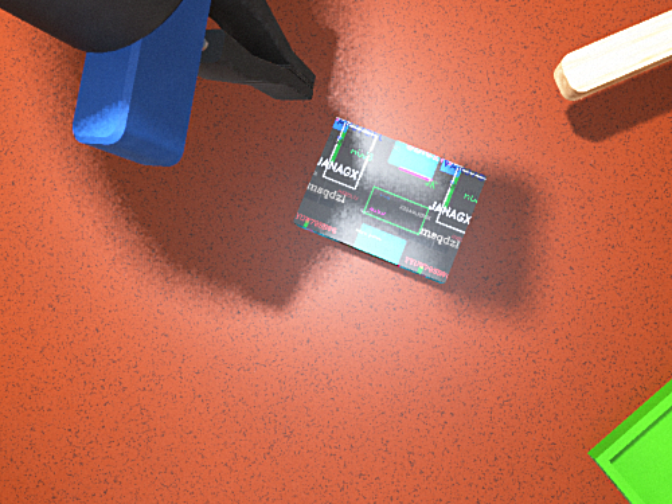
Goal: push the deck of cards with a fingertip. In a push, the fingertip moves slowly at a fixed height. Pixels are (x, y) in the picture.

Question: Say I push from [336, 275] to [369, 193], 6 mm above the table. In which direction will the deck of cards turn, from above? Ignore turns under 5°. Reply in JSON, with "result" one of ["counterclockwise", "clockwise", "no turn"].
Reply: {"result": "clockwise"}
